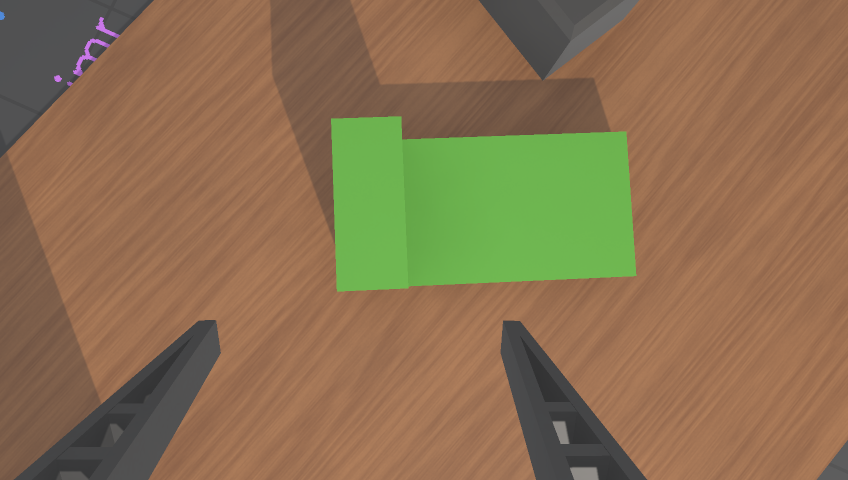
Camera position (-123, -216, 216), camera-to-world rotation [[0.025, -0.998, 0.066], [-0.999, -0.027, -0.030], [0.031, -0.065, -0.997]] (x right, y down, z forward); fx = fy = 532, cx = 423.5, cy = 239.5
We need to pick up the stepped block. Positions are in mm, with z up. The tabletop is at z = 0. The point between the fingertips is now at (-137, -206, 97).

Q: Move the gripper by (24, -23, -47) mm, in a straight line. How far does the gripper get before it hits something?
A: All the way

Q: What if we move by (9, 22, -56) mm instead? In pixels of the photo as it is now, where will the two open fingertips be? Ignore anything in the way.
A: (211, 287) and (403, 288)

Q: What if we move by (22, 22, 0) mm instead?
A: (121, 232) and (404, 234)

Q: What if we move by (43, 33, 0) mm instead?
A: (77, 135) and (358, 139)

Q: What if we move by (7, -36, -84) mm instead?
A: (393, 295) and (556, 295)
